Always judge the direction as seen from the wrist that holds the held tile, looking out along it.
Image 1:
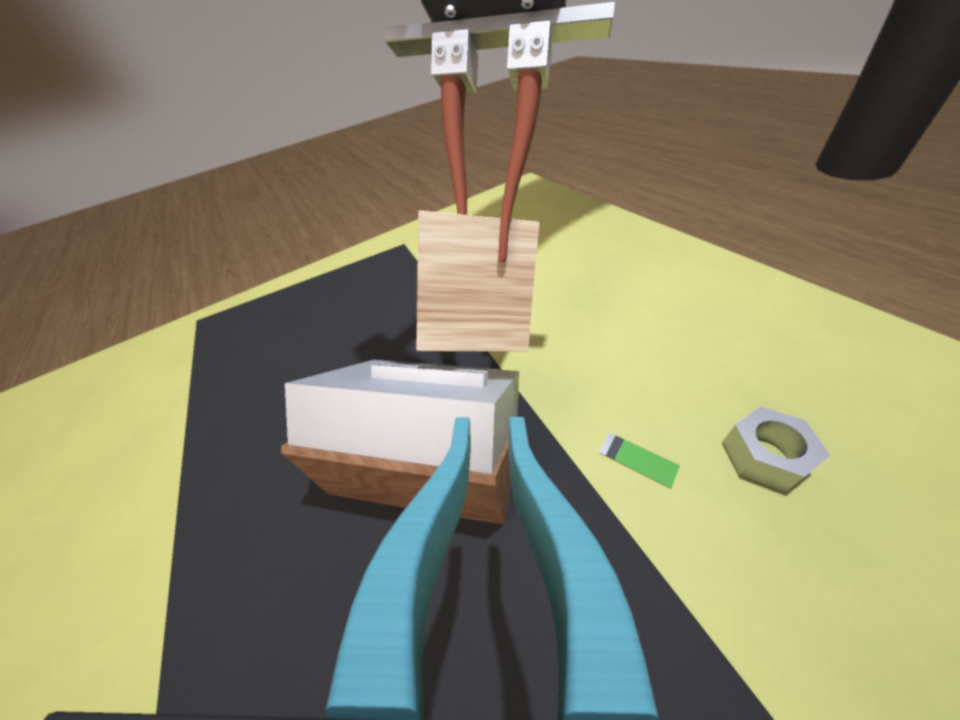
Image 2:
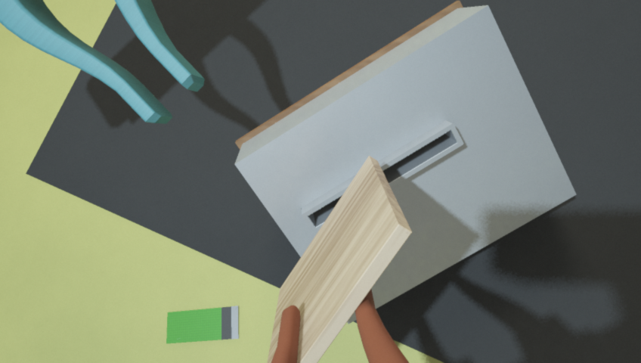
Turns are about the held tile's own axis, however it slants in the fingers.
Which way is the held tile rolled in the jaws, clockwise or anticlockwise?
Anticlockwise
